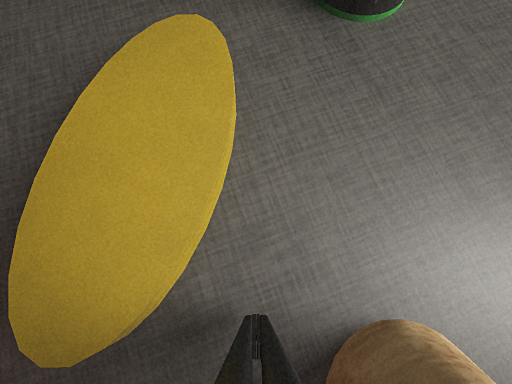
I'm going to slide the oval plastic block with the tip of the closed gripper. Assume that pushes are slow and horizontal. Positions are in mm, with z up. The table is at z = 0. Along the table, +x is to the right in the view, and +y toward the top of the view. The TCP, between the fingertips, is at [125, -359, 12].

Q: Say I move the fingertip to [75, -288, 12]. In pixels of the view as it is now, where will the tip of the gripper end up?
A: [163, 175]

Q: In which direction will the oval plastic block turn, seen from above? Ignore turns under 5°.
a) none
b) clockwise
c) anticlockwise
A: a

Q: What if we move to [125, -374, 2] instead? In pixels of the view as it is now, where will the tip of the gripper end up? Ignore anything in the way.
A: [255, 350]

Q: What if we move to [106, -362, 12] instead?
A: [214, 328]

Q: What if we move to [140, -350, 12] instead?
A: [287, 299]
